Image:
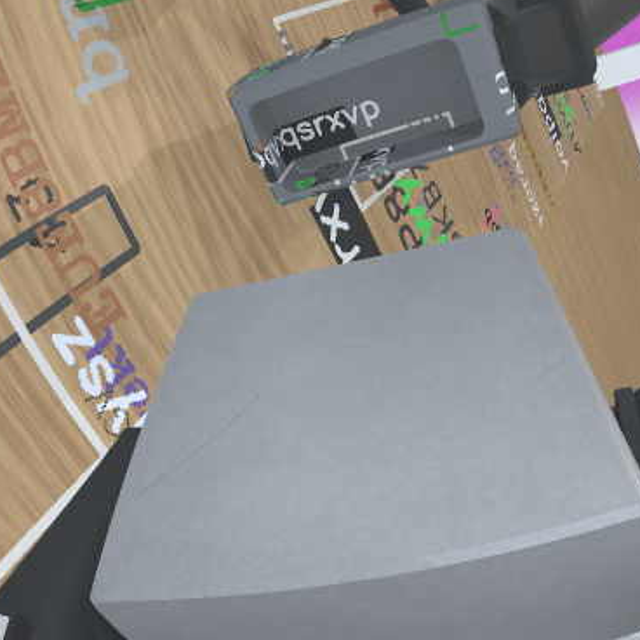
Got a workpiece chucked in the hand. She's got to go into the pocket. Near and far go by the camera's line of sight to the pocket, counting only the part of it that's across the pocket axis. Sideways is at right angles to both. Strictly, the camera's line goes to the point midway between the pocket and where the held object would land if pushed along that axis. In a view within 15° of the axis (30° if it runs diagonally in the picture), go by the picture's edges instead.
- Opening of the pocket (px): x=362, y=119
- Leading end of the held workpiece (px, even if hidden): x=369, y=325
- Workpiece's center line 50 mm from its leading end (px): x=380, y=571
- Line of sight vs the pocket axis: 24°
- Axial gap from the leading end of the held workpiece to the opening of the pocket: 71.4 mm
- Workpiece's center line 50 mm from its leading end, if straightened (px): x=306, y=583
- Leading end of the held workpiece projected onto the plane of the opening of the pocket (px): x=416, y=156

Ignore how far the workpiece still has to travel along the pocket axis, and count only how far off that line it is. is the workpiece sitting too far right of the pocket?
yes

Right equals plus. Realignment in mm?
-17.1 mm

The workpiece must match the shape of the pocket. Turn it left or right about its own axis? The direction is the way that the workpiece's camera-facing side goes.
Left

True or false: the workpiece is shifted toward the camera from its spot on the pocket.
False

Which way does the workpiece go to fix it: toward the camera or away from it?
Toward the camera, 3.7 mm.

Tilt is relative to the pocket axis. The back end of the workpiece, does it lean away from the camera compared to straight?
No

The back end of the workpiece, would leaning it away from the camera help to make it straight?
Yes

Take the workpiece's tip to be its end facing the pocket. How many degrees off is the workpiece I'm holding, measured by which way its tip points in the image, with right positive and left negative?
-8°

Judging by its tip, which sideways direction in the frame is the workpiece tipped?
Left

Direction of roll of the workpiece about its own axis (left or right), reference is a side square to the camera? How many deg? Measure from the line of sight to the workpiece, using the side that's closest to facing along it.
Left, 14°
